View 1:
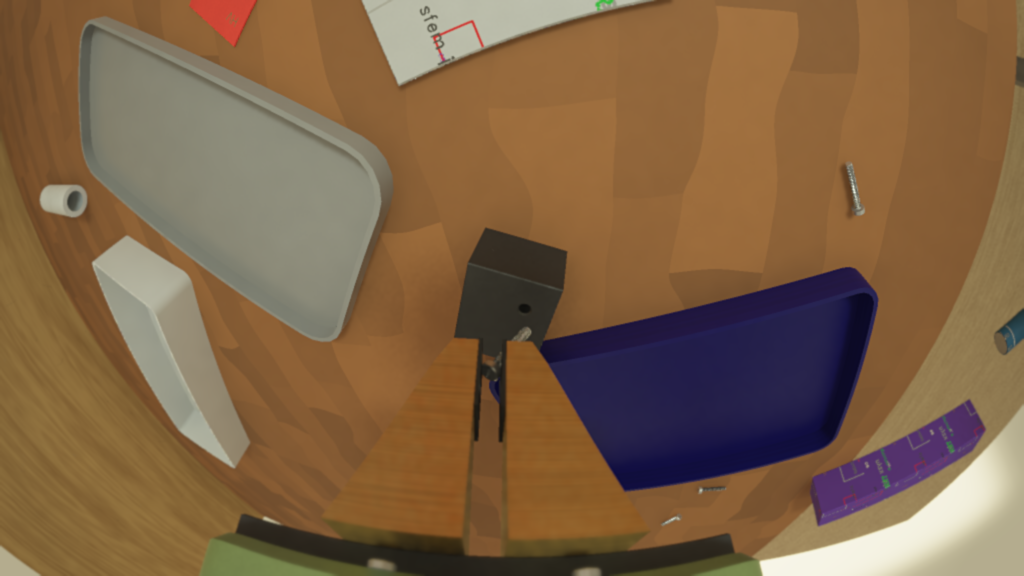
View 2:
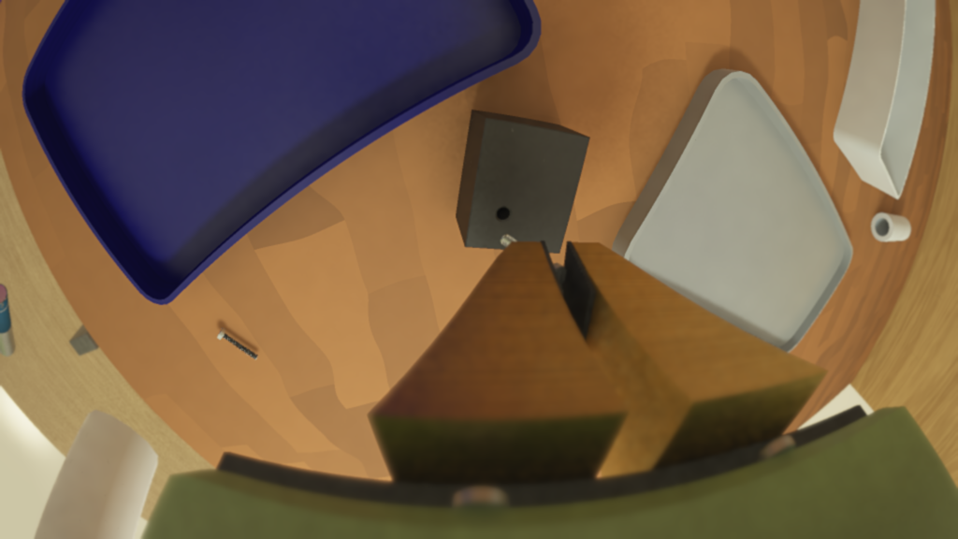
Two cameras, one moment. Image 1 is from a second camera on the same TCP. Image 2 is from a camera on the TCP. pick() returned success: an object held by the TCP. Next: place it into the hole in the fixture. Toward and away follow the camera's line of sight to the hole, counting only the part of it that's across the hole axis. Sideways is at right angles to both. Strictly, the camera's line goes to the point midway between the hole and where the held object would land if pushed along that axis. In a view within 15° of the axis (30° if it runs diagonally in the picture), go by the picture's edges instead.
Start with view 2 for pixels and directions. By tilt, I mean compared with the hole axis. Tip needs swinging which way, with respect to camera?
Away from the camera.

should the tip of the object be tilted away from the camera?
yes

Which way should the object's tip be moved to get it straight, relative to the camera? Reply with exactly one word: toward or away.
away

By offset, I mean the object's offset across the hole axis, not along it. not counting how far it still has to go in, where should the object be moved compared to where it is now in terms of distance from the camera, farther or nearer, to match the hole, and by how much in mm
nearer, 1 mm

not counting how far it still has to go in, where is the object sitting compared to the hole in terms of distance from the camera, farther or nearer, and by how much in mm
farther, 1 mm

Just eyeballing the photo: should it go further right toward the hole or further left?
It should go further right.

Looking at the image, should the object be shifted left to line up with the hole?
No

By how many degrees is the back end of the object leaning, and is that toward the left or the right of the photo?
17°, toward the right.
